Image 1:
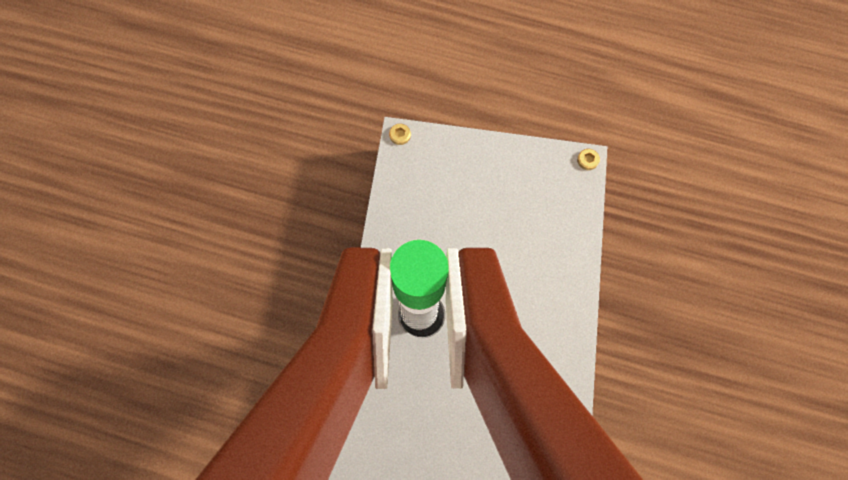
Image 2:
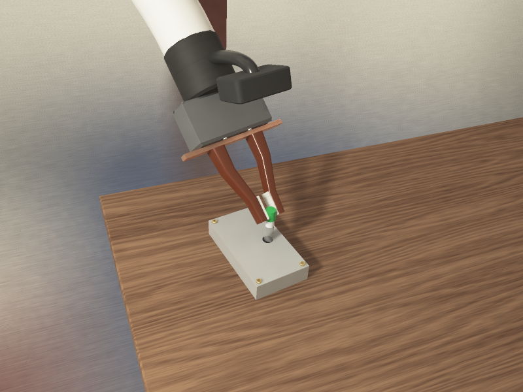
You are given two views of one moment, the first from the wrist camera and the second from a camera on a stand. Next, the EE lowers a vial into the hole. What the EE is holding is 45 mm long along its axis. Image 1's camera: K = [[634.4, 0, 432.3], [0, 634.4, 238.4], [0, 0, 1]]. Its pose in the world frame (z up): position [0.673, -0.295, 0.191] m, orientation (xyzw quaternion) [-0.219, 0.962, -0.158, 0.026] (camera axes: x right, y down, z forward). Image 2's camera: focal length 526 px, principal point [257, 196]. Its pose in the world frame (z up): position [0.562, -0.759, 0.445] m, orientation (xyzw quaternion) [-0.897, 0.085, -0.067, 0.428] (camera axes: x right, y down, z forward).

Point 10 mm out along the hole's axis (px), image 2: [268, 233]
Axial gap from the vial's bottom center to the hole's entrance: 0.2 mm
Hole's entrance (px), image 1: [421, 314]
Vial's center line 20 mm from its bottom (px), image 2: [269, 226]
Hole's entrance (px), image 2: [267, 239]
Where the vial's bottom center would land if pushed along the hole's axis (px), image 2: [268, 239]
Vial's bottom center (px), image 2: [268, 239]
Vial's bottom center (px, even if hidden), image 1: [419, 311]
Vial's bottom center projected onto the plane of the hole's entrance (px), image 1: [419, 312]
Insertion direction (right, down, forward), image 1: [-0.02, 0.32, 0.95]
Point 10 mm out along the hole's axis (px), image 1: [421, 306]
